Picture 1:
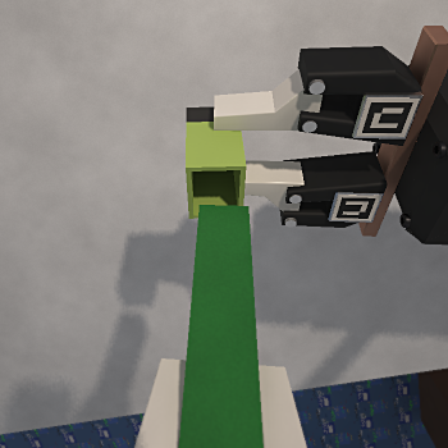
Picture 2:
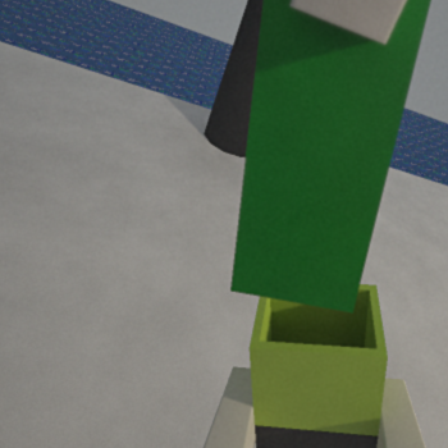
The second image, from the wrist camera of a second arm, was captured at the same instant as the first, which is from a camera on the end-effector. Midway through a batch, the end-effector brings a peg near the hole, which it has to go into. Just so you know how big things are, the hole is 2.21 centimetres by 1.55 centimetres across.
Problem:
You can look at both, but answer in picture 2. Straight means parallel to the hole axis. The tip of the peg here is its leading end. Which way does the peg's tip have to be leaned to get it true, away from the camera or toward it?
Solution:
Away
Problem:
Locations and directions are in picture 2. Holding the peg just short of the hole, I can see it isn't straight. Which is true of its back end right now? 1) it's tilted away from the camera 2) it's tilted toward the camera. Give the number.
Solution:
1
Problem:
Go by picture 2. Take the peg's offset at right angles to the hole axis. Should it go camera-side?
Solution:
No.
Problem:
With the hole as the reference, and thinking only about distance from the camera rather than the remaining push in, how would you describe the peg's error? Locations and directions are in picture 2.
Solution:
Closer to the camera than the target
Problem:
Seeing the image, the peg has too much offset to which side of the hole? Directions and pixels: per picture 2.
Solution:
The left
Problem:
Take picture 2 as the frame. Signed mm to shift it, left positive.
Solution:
-5 mm
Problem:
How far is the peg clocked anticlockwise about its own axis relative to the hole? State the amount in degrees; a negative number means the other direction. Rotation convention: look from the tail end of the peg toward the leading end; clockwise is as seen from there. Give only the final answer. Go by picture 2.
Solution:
0
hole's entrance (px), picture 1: (215,194)
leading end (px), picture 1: (223,230)
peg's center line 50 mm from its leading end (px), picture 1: (221,396)
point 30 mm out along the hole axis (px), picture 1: (220,275)
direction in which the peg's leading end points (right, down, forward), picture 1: [0.10, -0.55, 0.83]
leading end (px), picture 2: (294,275)
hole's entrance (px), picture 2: (318,313)
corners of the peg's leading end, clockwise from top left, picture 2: (245,244), (348,261), (352,312), (230,291)
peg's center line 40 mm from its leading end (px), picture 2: (331,65)
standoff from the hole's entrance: 11 mm
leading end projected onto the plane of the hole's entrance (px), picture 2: (294,319)
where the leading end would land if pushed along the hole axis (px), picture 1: (221,203)
